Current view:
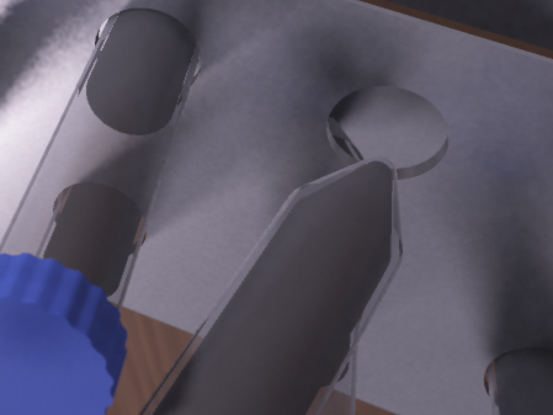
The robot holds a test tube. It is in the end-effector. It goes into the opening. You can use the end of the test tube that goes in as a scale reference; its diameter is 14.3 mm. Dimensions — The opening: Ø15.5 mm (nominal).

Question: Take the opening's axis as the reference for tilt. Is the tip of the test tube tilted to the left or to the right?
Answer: The tip is tilted to the right.
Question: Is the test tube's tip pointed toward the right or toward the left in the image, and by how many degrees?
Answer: Toward the right, 20°
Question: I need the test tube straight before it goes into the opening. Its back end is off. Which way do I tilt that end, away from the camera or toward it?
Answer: Toward the camera.
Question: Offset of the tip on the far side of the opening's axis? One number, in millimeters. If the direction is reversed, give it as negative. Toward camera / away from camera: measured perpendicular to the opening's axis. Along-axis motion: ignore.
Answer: -1.5
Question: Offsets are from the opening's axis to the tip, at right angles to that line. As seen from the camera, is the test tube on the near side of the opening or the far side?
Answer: near
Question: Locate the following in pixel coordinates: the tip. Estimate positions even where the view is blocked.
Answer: x=382, y=166
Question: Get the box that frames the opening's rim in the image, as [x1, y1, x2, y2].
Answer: [326, 86, 449, 179]
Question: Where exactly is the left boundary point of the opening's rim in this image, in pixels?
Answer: x=326, y=128
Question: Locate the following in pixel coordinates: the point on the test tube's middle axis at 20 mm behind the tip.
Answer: x=317, y=271
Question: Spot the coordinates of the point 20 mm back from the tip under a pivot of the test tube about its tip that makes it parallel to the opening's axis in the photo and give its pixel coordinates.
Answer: x=379, y=277
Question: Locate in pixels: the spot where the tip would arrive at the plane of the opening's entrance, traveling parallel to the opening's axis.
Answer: x=383, y=124
